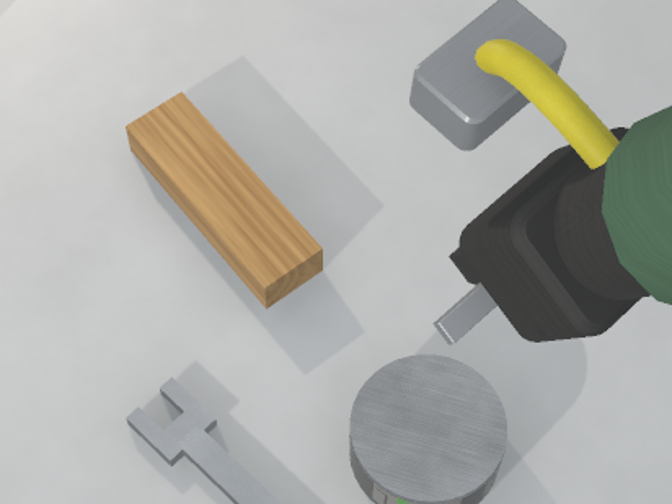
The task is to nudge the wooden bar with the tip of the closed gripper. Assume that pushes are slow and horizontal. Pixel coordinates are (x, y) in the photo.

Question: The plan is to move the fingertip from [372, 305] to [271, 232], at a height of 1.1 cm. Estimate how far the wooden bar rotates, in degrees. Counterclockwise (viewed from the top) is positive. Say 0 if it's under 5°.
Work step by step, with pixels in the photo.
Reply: In the photo, it goes mostly left.
The center of mass is at [222, 197].
The push's line passes through the center of mass.
Pushing left, through the center of mass, slides it with almost no turn.
Answer: 0
